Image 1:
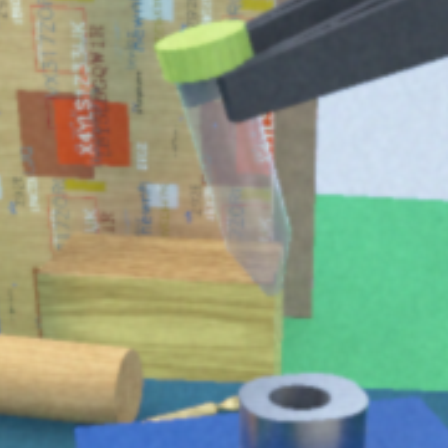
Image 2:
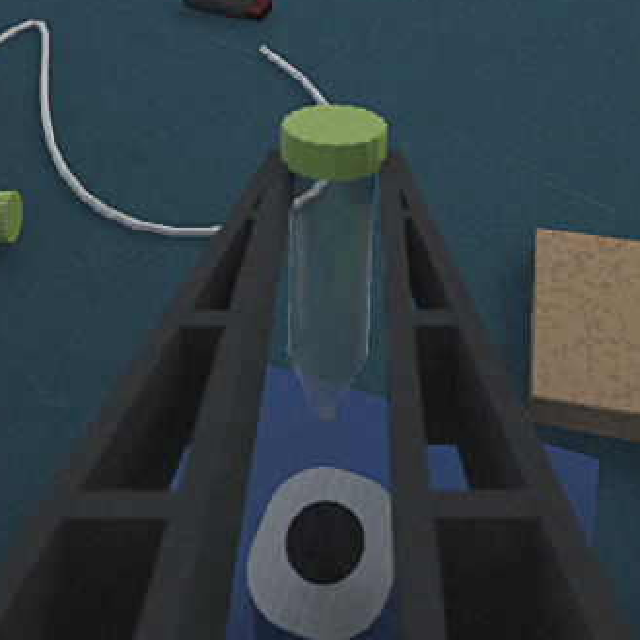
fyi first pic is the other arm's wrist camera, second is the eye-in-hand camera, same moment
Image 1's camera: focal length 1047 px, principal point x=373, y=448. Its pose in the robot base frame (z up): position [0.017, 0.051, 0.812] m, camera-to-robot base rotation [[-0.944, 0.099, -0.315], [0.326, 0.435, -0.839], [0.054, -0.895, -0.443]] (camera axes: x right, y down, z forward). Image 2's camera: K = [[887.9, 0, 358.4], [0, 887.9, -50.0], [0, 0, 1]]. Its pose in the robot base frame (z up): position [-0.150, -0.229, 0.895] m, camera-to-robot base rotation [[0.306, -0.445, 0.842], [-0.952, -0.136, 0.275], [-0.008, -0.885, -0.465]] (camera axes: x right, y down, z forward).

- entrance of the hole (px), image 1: x=300, y=397
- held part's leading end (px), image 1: x=273, y=292
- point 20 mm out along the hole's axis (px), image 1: x=301, y=324
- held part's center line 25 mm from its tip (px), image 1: x=245, y=195
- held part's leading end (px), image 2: x=325, y=413
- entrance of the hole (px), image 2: x=325, y=540
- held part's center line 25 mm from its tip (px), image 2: x=329, y=299
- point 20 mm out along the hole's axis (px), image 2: x=322, y=482
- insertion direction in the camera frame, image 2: [0.01, 0.89, 0.47]
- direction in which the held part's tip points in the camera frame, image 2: [-0.03, 0.98, 0.19]
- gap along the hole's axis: 30 mm
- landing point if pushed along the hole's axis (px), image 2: x=328, y=501
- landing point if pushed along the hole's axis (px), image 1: x=272, y=402

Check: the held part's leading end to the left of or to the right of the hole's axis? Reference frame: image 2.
right

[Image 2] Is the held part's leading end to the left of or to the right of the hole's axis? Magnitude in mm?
1 mm right

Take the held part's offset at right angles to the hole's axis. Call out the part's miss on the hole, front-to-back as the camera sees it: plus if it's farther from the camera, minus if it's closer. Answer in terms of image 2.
+8 mm

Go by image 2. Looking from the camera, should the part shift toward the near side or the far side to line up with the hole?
Near side

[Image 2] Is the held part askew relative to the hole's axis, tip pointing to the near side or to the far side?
near side

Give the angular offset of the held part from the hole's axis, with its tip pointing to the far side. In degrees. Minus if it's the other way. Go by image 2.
-17

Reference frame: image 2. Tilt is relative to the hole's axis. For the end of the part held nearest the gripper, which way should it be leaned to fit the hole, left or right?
left

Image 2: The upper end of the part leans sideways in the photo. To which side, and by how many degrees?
Right, 4°
